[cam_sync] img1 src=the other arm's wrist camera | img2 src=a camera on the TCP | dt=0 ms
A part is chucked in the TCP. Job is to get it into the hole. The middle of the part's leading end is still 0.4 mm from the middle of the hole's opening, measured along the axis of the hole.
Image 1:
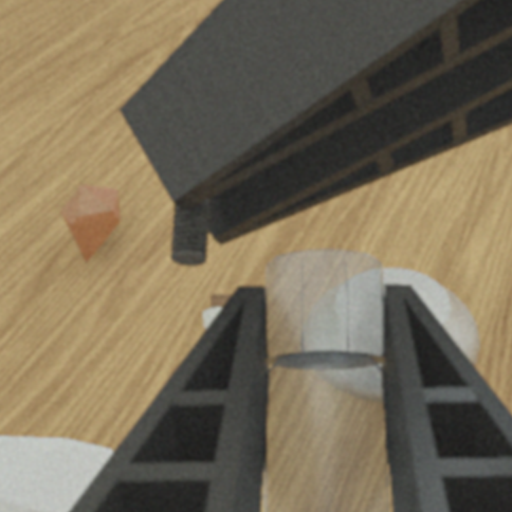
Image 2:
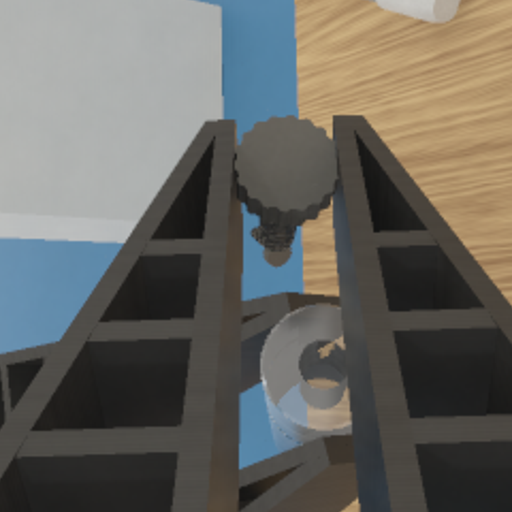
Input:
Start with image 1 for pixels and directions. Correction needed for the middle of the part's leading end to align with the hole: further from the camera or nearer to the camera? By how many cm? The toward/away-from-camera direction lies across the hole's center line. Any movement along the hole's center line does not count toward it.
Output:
further, 0.02 cm

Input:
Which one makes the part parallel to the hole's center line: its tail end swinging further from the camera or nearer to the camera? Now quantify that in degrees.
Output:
nearer, 5°

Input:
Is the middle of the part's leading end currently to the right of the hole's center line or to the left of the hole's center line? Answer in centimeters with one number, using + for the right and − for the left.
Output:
-1.81
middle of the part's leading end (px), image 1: (188, 260)
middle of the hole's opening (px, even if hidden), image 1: (324, 265)
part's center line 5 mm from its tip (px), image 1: (190, 225)
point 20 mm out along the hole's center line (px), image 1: (322, 127)
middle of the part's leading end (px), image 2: (276, 235)
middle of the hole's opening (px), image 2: (323, 364)
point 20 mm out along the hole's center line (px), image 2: (326, 316)
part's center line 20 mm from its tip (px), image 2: (286, 168)
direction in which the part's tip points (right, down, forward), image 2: [-0.06, 0.44, 0.90]
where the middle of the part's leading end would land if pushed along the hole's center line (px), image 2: (276, 236)
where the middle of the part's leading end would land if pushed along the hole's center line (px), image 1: (188, 262)
